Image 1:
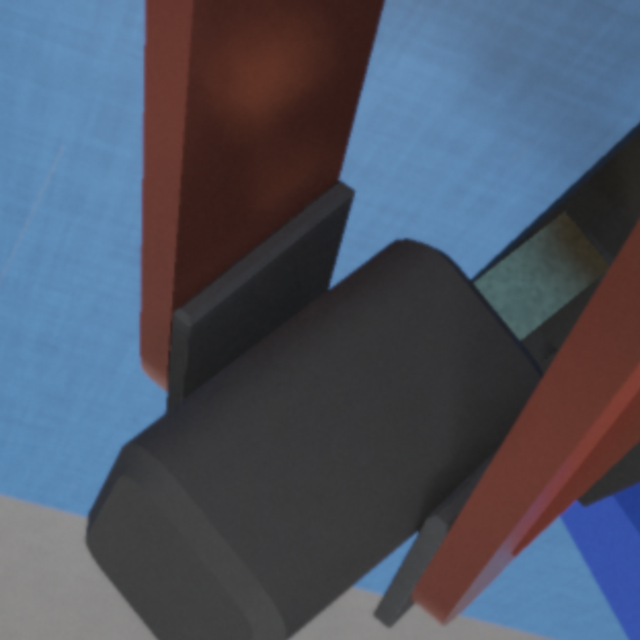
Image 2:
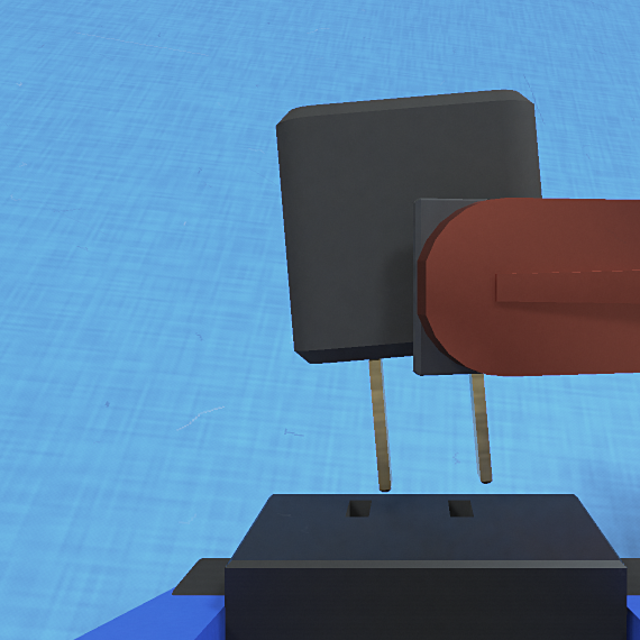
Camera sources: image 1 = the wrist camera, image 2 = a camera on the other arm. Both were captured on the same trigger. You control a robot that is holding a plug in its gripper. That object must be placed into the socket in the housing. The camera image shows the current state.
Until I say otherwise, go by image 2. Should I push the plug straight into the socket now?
No. Tilt the plug's back end 4.8° right and 3.1° towards the camera, pivoting on its tip. Move the plug 3.3 mm left and 2.9 mm towards the camera. Then slide it straight in.

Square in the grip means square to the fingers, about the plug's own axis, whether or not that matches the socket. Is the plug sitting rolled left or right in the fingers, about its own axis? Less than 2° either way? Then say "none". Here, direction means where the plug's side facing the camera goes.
Left
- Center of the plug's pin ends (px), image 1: (547, 273)
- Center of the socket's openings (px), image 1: (561, 299)
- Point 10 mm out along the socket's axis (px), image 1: (498, 358)
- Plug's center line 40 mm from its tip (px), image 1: (228, 528)
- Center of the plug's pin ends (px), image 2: (435, 483)
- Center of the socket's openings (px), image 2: (409, 508)
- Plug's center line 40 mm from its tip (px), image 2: (409, 173)
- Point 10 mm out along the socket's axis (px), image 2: (409, 428)
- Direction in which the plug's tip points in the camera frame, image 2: [0.08, 1.00, -0.01]
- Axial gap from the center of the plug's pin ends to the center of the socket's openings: 2.4 mm
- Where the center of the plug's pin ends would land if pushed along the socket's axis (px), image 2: (435, 501)
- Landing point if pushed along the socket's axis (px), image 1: (562, 260)

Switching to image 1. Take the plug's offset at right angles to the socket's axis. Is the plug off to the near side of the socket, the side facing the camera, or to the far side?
near

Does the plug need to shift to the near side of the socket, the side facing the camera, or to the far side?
far
